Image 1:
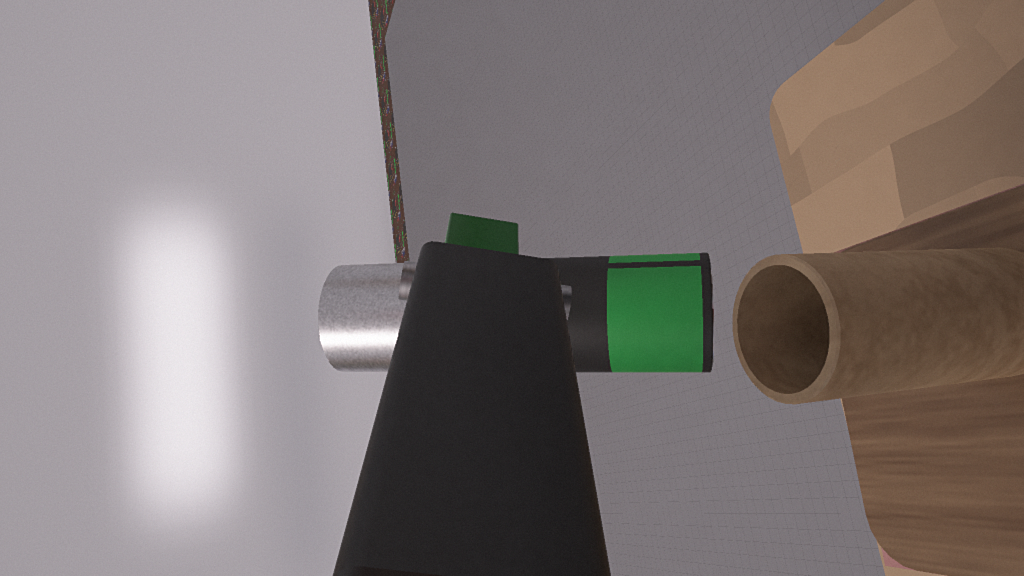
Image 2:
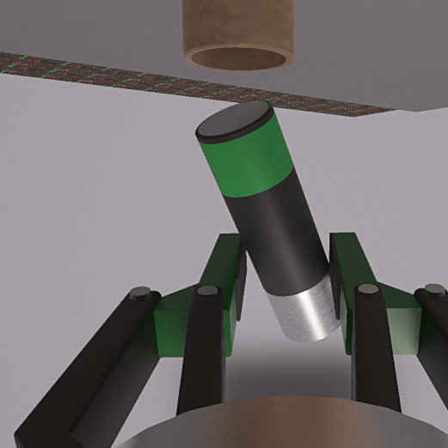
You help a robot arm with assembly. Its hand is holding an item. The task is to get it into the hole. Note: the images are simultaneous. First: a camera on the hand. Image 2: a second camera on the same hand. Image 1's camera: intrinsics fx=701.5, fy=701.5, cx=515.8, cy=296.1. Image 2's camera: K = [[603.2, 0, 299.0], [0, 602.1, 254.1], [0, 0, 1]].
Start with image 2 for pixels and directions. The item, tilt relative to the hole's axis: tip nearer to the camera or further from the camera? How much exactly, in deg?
Nearer, 28 deg
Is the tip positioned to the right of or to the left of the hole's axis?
Left
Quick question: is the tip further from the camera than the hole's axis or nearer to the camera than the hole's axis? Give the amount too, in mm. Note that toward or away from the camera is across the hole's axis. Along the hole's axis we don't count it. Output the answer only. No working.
Further, 3.7 mm
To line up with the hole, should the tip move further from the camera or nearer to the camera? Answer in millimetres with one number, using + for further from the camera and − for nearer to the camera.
-3.7
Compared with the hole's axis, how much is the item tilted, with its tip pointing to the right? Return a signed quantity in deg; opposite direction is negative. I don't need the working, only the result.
-20
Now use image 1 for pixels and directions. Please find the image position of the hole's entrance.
(779, 329)
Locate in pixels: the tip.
(710, 312)
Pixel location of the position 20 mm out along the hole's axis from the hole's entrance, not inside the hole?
(685, 336)
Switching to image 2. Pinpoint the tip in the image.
(232, 117)
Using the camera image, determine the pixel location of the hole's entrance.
(239, 59)
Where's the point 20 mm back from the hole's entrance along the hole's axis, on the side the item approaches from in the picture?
(240, 142)
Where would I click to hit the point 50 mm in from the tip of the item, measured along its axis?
(294, 270)
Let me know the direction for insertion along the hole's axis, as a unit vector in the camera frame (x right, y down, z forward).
[-0.01, -1.00, -0.08]
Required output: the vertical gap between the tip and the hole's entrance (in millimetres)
13.5 mm
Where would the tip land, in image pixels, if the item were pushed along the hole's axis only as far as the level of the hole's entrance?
(232, 63)
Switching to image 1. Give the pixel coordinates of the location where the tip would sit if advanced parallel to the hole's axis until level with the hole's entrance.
(772, 308)
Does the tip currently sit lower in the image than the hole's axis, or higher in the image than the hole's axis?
Higher
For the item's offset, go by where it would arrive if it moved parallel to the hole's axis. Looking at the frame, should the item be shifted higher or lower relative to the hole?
Lower
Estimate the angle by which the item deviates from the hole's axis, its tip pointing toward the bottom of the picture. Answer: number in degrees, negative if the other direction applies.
4
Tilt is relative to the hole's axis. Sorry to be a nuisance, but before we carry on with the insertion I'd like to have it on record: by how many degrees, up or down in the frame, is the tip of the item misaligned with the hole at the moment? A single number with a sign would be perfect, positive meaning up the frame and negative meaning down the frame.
-4°
